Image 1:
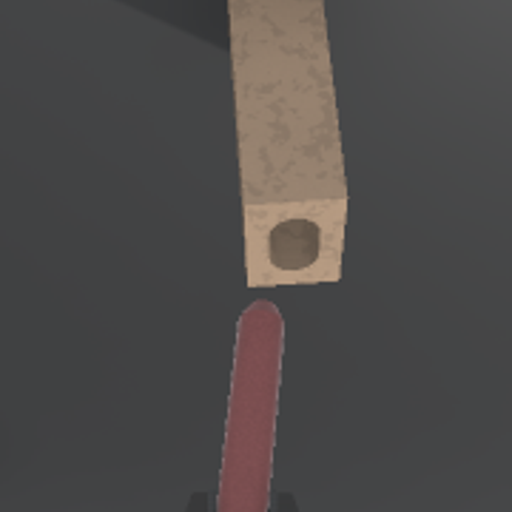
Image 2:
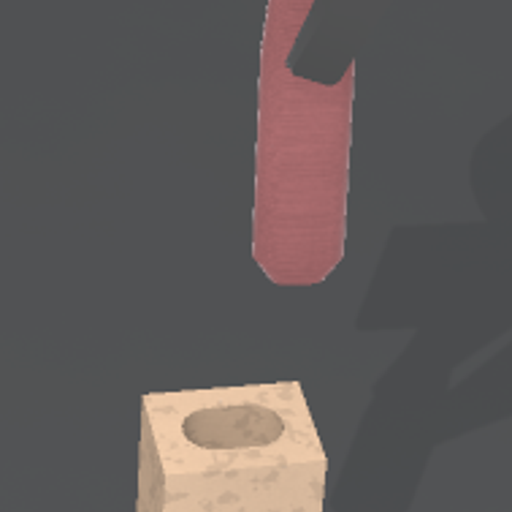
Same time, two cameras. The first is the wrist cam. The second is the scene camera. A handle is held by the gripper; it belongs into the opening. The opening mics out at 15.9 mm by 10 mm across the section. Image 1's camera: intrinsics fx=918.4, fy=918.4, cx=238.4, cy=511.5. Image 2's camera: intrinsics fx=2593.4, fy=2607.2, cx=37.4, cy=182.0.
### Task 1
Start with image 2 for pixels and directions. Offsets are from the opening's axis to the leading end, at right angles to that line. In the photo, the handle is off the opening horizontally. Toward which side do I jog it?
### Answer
The left side
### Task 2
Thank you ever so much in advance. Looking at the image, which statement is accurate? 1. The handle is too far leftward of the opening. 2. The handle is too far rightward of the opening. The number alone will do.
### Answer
2
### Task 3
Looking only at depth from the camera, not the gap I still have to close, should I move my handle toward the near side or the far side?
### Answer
Toward the near side.
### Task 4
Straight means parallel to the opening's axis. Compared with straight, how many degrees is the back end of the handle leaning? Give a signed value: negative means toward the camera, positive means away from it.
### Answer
+9°
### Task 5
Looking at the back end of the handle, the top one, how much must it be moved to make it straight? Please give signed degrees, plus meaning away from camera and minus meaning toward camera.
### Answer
-9°
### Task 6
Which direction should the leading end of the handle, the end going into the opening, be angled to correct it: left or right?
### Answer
left
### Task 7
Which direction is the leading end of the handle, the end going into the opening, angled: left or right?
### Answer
right
